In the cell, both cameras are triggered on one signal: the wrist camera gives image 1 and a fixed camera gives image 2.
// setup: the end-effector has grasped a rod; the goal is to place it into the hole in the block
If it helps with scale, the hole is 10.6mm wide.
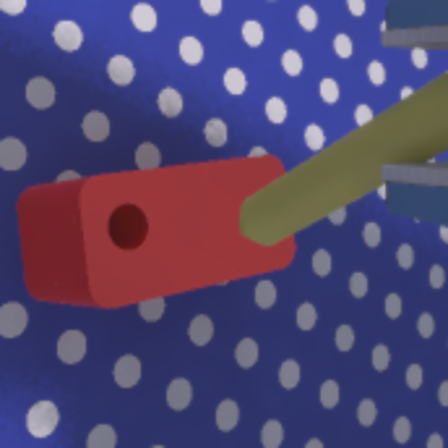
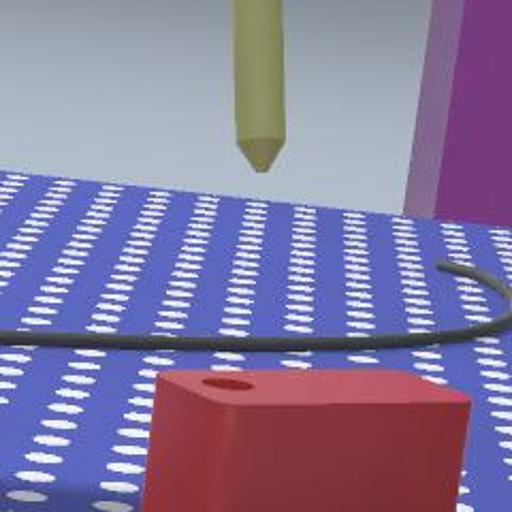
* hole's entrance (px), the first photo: (128, 226)
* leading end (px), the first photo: (244, 230)
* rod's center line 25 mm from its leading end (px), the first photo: (329, 180)
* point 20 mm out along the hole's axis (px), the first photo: (176, 224)
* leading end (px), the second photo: (261, 172)
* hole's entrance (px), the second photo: (228, 384)
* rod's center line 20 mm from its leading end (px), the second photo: (258, 66)
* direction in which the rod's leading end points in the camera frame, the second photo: [0.03, 1.00, 0.04]
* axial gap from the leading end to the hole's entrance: 41.7 mm
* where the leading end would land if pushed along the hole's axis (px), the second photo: (235, 386)
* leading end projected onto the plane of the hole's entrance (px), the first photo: (130, 234)
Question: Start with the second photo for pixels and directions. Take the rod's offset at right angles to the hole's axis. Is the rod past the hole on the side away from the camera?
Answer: No
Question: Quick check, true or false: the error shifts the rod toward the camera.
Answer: True
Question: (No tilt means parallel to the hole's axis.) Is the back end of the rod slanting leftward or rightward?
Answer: It slants leftward.
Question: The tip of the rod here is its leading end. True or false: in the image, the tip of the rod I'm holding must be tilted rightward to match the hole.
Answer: False
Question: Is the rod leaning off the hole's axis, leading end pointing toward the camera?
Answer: yes
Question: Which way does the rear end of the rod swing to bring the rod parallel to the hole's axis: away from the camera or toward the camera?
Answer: toward
